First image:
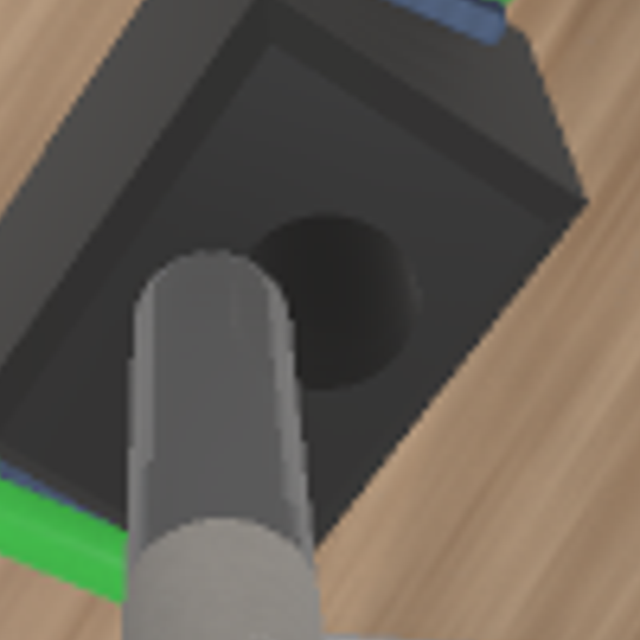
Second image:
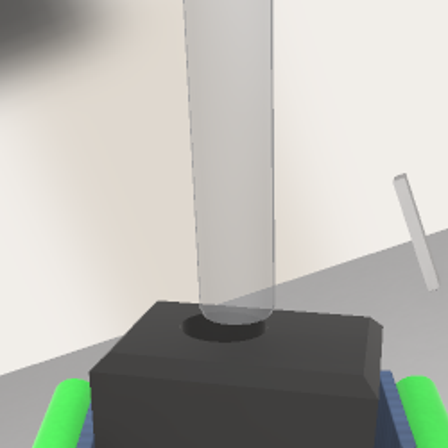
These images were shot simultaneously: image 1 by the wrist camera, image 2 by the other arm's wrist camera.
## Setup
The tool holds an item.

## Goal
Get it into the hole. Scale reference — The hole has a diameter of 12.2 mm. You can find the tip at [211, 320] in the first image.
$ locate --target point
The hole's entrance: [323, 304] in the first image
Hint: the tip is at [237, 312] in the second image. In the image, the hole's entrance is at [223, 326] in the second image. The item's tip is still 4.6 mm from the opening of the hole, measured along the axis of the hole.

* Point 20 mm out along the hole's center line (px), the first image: [342, 443]
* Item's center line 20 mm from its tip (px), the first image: [216, 451]
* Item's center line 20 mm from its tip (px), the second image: [232, 152]
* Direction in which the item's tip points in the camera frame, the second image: [0.03, 0.90, 0.43]
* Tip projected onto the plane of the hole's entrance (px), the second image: [237, 345]
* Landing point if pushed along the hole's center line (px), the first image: [210, 290]
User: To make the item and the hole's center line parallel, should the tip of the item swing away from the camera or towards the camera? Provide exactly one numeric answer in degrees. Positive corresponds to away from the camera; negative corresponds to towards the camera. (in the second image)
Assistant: -1
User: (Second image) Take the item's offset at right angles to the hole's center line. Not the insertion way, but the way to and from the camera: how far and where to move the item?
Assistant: 7.1 mm farther from the camera
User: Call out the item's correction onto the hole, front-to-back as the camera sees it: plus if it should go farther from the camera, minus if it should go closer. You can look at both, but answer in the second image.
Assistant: +7.1 mm
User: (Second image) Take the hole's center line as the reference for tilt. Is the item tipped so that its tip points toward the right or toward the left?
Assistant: Its tip points toward the right.
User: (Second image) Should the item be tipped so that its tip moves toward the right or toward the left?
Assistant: Its tip should move toward the left.
